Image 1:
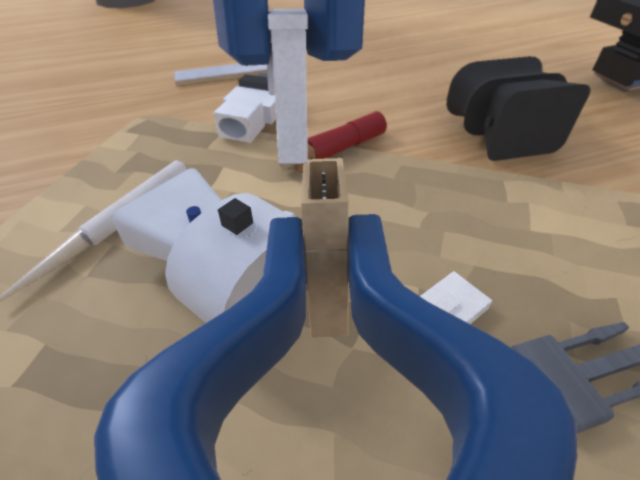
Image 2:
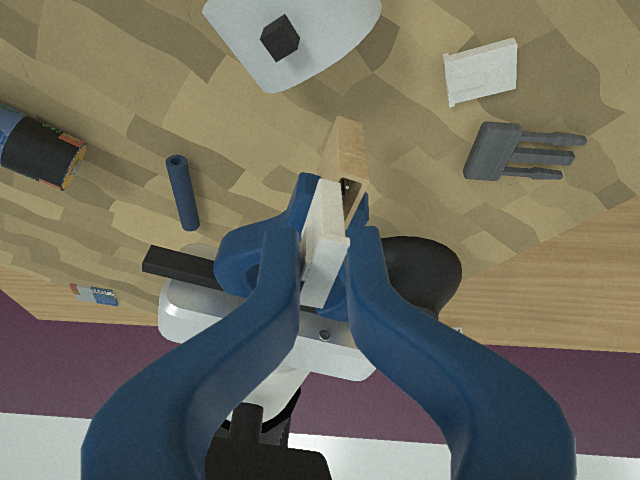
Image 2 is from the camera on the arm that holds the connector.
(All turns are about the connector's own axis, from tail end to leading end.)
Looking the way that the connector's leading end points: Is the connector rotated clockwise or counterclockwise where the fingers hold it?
Clockwise
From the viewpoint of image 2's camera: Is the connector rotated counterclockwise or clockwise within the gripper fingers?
Clockwise
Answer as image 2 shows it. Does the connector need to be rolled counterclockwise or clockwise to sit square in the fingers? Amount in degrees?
Counterclockwise, 17°
